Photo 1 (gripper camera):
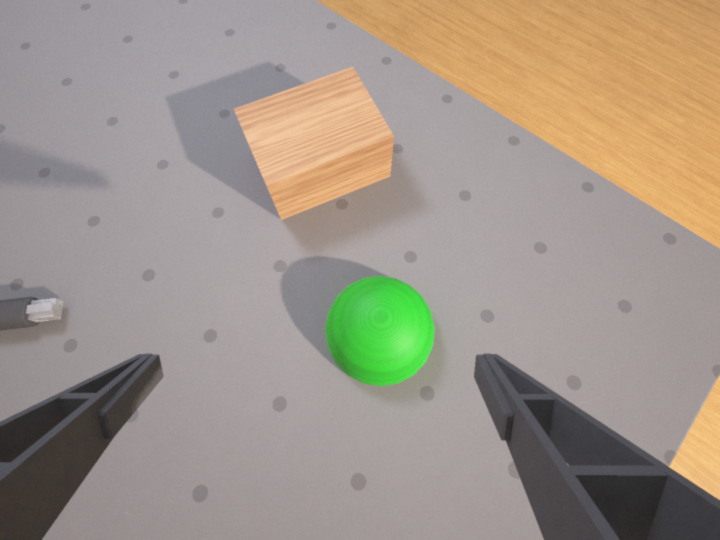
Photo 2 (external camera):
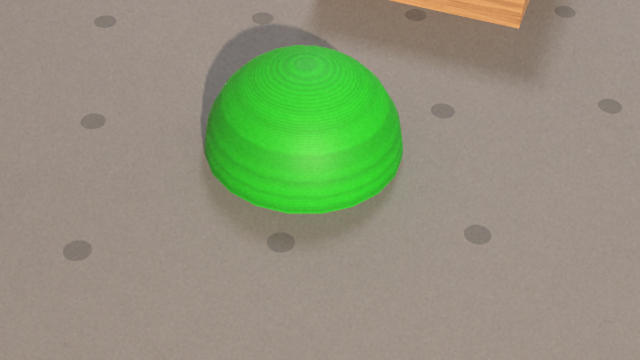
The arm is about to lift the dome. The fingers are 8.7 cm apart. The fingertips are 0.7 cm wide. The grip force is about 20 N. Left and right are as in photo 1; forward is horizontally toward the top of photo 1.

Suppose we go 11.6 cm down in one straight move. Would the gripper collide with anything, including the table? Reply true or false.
false
